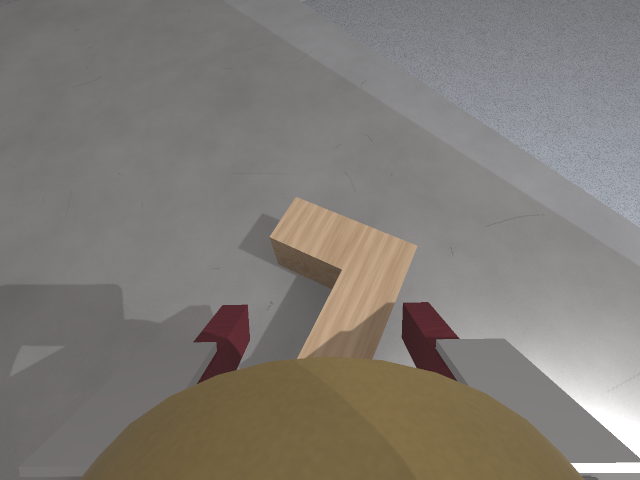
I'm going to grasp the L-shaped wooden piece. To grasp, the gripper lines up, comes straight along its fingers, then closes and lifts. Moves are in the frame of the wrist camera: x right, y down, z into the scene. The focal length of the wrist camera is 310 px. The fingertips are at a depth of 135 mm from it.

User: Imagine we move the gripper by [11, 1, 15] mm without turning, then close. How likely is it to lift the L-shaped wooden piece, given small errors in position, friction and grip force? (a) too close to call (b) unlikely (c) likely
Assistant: c

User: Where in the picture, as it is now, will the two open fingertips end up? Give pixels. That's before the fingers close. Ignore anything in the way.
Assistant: [279, 315] and [415, 313]

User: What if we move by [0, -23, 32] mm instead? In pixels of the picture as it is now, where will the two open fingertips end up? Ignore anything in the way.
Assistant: [263, 261] and [385, 259]
